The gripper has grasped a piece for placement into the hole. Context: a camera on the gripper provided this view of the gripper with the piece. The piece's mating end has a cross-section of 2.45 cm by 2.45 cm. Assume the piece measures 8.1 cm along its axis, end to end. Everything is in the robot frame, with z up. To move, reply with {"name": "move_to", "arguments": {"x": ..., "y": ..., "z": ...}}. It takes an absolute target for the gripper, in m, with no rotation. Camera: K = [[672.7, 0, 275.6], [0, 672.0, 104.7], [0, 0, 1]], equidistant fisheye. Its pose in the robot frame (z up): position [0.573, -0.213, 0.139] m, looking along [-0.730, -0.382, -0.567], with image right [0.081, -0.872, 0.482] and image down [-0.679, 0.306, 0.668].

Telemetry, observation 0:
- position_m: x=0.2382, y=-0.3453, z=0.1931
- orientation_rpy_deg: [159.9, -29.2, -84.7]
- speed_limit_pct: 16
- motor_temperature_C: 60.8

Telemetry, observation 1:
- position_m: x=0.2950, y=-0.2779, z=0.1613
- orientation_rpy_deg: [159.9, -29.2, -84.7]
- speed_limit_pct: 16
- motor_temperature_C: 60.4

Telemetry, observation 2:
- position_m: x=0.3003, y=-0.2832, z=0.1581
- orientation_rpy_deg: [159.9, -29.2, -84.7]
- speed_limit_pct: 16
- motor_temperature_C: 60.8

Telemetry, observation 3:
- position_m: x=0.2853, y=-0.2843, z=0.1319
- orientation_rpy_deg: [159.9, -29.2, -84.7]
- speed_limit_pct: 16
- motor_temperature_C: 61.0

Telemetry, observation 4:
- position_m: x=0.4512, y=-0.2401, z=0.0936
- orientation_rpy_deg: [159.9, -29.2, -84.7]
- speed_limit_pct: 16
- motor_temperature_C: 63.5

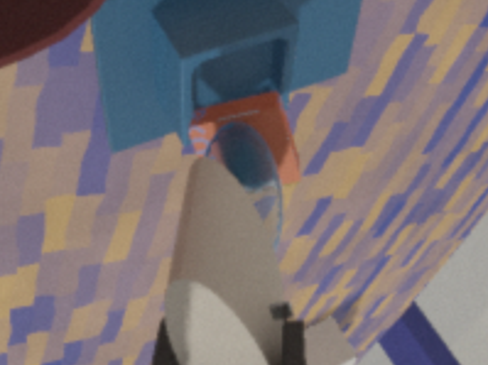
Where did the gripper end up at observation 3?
x=0.2853, y=-0.2843, z=0.1319

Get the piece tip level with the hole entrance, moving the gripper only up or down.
{"name": "move_to", "arguments": {"x": 0.4512, "y": -0.2401, "z": 0.0835}}

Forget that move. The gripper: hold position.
{"name": "move_to", "arguments": {"x": 0.4512, "y": -0.2401, "z": 0.0936}}
